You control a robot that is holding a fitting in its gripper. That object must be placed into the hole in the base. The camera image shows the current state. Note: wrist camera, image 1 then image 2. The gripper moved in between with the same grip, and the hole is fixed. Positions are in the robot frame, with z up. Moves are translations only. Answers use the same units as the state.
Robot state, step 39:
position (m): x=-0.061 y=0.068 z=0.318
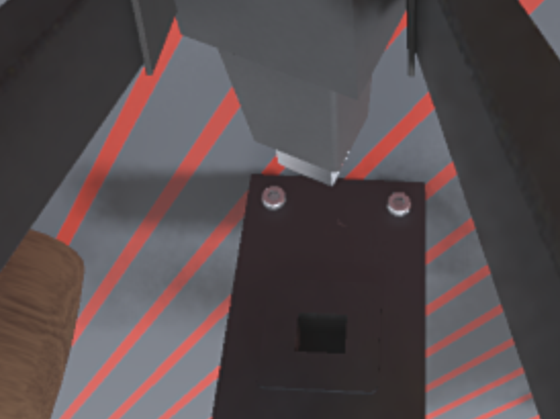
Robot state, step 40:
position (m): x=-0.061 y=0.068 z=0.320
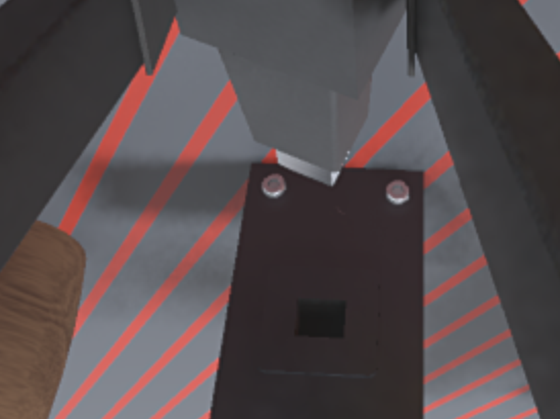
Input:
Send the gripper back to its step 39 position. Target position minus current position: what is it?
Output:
x=0.000 y=0.000 z=-0.002
